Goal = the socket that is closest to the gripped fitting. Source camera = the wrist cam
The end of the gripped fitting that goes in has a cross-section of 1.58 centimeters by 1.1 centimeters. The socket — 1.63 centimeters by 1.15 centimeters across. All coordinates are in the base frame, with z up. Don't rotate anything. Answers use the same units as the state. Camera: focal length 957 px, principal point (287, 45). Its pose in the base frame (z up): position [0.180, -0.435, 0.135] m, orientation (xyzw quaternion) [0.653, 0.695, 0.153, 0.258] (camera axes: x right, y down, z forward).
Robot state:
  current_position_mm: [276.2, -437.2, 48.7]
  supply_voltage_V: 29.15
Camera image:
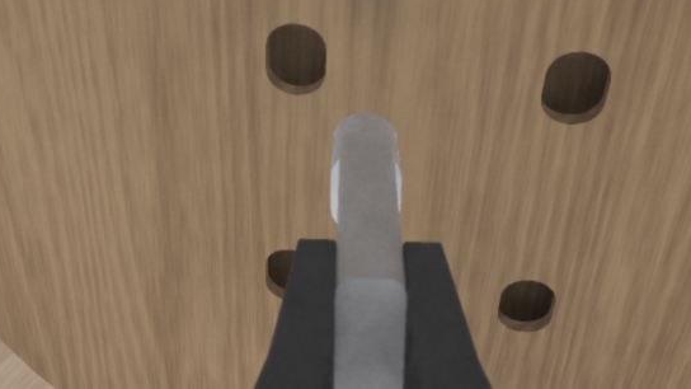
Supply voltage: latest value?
29.15 V
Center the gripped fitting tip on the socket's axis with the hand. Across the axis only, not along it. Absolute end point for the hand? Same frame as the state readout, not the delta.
[272.6, -452.3, 48.7]
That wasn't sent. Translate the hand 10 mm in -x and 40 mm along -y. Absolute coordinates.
[266.2, -477.2, 48.7]
